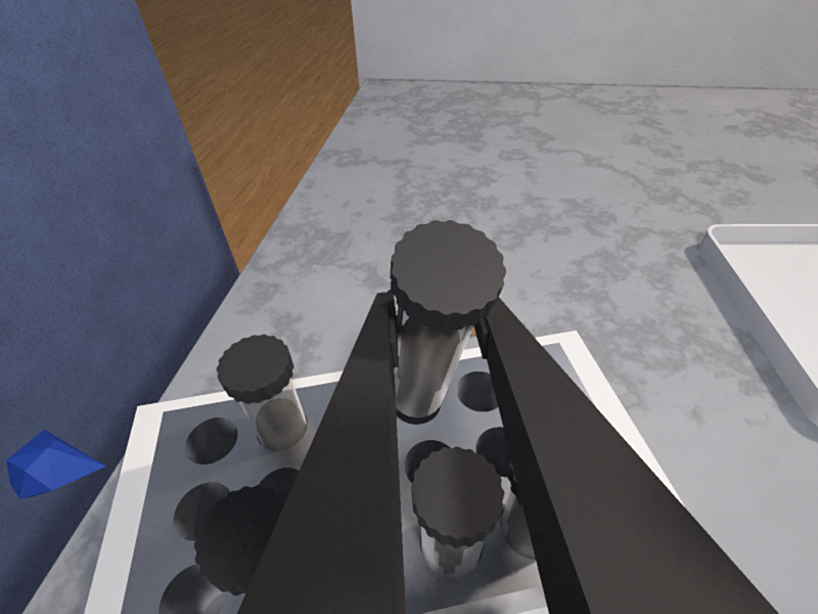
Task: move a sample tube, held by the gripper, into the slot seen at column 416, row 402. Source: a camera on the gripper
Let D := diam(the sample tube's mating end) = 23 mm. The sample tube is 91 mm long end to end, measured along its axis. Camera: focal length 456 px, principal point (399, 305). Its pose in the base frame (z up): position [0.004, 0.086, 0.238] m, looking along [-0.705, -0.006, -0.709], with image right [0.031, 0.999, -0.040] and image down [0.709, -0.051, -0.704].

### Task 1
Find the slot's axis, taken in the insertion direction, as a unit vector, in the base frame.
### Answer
[0.00, 0.00, -1.00]
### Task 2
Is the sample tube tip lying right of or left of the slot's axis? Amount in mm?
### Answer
Right, 0.2 mm
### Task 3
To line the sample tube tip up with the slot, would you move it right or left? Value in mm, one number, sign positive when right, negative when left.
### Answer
-0.2
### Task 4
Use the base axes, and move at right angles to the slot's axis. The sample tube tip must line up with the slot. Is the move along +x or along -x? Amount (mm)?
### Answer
-x, 14.1 mm
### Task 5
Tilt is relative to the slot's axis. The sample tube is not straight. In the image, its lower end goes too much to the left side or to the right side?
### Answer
left
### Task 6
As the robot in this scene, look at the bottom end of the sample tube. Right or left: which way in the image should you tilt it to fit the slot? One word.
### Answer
right
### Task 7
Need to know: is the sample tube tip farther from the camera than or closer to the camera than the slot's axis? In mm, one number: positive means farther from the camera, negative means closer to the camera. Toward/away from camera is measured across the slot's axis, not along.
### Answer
-14.1
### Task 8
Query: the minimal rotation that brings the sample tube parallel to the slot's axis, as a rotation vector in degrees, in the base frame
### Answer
[5, -14, 0]
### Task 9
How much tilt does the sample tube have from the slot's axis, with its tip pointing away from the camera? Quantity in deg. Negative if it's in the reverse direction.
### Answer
14
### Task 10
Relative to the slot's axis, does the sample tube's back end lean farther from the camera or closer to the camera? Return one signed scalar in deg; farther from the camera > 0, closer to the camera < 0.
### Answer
-14
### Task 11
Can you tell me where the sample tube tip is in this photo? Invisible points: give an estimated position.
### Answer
(416, 391)
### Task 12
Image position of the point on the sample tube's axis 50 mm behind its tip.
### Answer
(430, 337)
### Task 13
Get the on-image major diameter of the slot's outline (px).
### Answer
49 px
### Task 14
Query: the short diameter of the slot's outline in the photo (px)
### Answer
42 px
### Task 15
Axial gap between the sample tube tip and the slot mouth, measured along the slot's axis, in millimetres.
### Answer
30.7 mm
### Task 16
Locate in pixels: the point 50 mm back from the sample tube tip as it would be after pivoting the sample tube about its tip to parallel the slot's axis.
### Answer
(414, 307)
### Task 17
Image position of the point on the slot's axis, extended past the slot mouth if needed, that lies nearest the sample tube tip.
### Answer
(415, 364)
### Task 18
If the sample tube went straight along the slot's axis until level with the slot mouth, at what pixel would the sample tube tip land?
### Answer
(417, 428)
